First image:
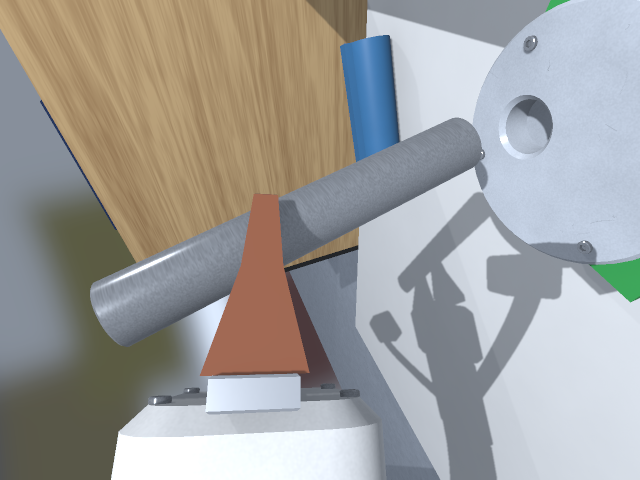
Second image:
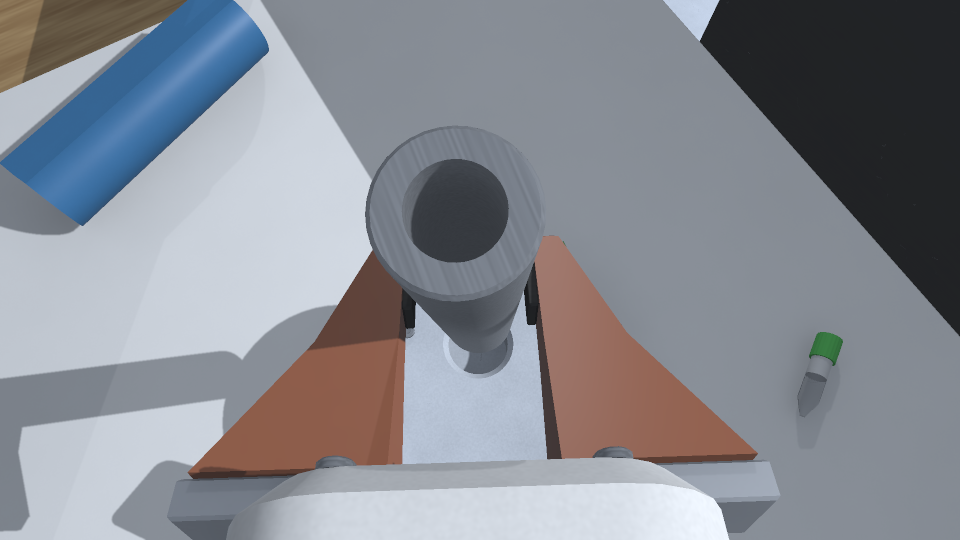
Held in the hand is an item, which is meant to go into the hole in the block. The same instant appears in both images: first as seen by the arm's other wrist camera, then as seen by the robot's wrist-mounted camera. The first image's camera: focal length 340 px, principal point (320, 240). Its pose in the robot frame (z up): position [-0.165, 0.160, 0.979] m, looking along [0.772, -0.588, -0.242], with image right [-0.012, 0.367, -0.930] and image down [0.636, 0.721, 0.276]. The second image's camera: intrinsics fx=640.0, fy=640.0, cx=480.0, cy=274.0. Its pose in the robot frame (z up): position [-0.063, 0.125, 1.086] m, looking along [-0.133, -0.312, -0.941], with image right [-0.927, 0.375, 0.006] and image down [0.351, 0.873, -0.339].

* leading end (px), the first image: (459, 144)
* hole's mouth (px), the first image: (523, 128)
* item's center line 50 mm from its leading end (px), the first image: (355, 195)
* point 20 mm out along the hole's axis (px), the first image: (485, 137)
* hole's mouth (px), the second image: (478, 343)
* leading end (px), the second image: (478, 320)
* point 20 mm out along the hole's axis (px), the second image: (478, 329)
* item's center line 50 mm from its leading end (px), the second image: (474, 301)
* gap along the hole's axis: 32.5 mm
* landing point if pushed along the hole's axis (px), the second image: (478, 343)
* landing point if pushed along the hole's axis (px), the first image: (523, 128)

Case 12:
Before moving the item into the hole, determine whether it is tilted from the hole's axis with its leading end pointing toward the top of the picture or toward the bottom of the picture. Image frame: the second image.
up

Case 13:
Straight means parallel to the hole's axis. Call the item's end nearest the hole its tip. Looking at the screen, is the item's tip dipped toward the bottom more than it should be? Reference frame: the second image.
No

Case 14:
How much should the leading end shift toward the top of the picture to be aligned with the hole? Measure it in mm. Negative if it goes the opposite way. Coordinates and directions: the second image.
+0.1

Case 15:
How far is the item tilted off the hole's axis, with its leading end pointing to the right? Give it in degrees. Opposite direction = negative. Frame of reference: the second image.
+1
